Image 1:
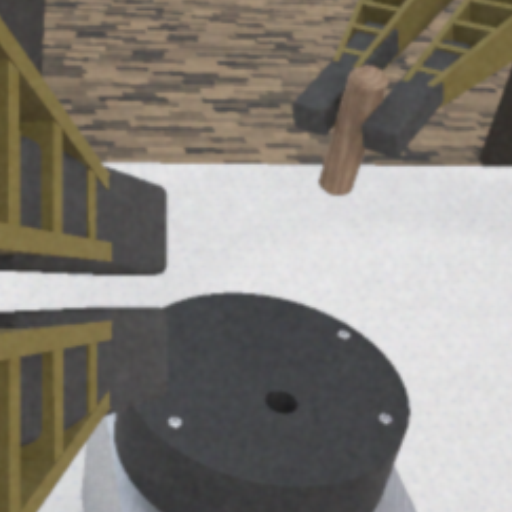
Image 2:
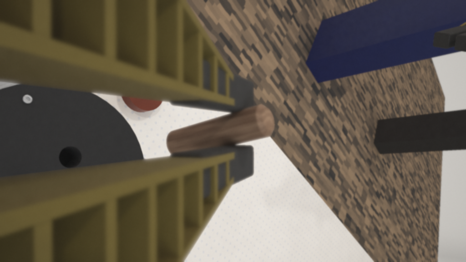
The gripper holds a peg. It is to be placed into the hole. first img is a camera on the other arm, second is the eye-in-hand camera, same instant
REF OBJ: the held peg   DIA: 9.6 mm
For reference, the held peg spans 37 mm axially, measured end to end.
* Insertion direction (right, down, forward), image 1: [-0.09, 0.80, 0.59]
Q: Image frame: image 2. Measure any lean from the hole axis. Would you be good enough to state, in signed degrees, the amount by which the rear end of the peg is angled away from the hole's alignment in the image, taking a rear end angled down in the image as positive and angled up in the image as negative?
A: -6°
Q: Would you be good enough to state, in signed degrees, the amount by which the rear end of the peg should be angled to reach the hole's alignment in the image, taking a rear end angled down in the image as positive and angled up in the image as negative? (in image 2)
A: +6°
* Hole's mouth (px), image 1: [281, 402]
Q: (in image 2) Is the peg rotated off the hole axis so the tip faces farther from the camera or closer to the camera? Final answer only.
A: Closer
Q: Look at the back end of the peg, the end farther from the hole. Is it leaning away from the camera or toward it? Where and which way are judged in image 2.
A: Away
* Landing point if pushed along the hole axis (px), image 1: [276, 406]
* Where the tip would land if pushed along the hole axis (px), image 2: [76, 156]
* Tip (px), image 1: [334, 187]
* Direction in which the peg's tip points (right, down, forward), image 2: [-0.82, 0.21, 0.53]
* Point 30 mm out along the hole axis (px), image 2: [97, 153]
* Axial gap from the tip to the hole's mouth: 81.8 mm
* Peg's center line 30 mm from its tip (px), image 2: [247, 125]
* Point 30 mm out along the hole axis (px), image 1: [300, 330]
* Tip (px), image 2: [173, 144]
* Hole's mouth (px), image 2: [70, 157]
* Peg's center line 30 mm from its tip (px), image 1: [363, 97]
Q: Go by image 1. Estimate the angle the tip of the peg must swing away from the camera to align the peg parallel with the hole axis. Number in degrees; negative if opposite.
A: -11
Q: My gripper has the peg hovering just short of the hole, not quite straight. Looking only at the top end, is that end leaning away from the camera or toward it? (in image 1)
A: Toward the camera.
